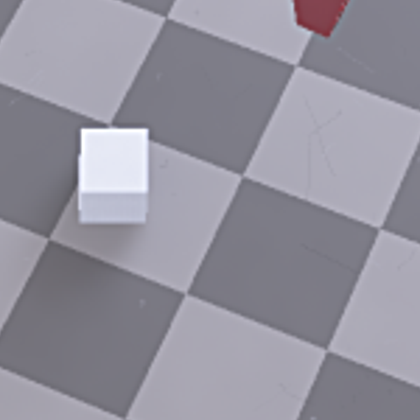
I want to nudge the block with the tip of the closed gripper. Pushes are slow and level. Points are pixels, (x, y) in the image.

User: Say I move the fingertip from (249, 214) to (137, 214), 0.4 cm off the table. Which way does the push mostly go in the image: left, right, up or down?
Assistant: left

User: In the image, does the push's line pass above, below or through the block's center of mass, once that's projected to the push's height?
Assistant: Below it

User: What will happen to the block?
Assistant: It slides, and turns clockwise by about 30° (seen from above).
